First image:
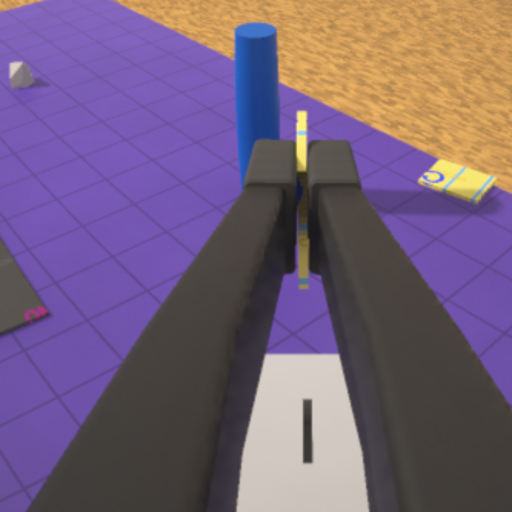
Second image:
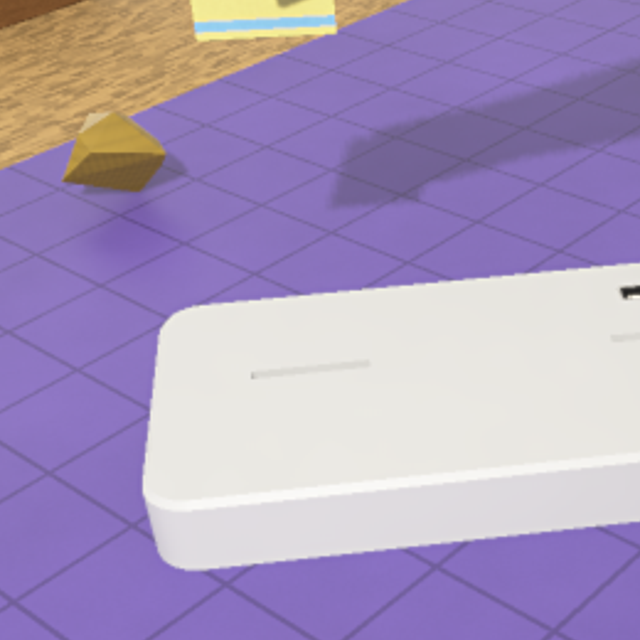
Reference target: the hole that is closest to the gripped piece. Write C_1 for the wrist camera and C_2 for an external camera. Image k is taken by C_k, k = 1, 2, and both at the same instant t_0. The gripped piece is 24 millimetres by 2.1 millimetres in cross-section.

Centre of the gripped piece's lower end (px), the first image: [303, 254]
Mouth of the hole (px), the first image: [307, 429]
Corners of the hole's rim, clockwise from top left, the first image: [302, 398], [311, 398], [312, 463], [302, 463]
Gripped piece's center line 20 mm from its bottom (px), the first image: [302, 185]
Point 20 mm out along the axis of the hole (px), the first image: [307, 388]
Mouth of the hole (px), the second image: [310, 369]
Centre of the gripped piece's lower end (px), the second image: [266, 35]
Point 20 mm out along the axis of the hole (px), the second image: [298, 284]
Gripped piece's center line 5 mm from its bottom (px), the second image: [263, 6]
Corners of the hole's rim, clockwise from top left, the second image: [250, 371], [369, 359], [370, 367], [250, 379]
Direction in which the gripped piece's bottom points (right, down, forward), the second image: [0.01, 0.76, 0.64]
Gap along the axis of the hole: 69.4 mm
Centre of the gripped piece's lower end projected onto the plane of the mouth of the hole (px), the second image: [313, 371]
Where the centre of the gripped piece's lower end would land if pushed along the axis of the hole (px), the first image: [304, 431]

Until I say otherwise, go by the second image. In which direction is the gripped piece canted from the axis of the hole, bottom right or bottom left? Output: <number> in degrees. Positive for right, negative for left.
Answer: -2

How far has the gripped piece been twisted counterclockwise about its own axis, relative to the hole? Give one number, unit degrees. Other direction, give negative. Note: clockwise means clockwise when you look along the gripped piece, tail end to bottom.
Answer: 0

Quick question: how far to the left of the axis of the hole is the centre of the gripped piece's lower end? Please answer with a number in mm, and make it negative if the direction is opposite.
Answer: -0.4

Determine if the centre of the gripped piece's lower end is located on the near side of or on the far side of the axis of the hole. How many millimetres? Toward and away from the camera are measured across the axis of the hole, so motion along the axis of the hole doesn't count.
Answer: 0.9 mm to the near side

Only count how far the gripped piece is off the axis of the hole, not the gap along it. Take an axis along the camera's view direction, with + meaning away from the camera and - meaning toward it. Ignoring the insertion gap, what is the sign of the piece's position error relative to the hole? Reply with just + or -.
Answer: -
